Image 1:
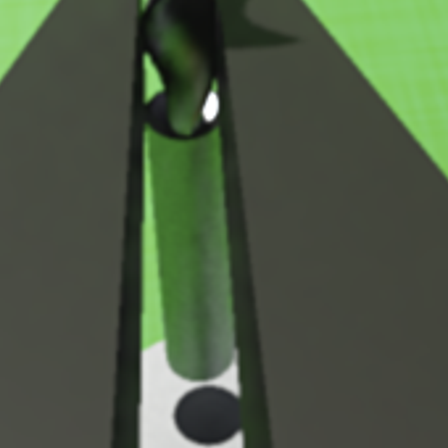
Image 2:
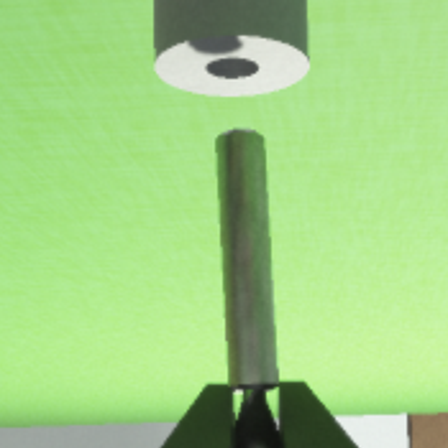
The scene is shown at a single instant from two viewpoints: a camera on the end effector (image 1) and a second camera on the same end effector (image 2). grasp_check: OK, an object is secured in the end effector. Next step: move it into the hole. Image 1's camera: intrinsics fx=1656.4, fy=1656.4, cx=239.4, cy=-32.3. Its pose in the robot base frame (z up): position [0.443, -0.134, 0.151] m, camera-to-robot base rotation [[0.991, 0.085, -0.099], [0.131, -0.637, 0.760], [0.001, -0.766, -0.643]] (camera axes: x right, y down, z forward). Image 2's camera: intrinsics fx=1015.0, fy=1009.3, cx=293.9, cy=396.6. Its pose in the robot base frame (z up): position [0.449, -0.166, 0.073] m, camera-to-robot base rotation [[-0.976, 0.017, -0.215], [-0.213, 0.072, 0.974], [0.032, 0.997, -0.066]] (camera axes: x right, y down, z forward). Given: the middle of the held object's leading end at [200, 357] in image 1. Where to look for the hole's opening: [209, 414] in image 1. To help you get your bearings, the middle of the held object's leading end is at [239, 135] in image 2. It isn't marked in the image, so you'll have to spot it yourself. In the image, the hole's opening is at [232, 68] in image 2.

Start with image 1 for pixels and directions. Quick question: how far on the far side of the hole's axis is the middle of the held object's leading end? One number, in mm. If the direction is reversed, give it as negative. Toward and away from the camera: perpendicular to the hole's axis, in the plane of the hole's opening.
0.1
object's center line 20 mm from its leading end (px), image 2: [248, 297]
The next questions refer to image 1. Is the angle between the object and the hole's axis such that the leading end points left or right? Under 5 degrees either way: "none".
none
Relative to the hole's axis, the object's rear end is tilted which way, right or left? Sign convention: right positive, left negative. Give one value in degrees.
-1
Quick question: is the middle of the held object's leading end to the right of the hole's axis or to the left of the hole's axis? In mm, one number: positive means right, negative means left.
-0.7
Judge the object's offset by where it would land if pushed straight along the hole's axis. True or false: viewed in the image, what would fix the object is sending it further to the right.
True
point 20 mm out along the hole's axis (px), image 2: [237, 230]
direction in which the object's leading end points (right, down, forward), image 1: [0.02, 0.76, 0.65]
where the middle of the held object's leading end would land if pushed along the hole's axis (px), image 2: [237, 68]
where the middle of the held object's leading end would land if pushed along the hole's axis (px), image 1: [201, 413]
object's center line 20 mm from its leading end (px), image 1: [190, 205]
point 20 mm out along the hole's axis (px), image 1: [206, 271]
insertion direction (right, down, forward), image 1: [0.00, 0.77, 0.64]
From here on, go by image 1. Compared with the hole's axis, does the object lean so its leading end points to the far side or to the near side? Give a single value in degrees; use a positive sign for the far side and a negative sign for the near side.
1
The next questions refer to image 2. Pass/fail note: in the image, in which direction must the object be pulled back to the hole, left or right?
Left
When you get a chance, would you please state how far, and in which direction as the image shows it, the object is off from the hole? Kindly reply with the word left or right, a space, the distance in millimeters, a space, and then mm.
right 0.7 mm
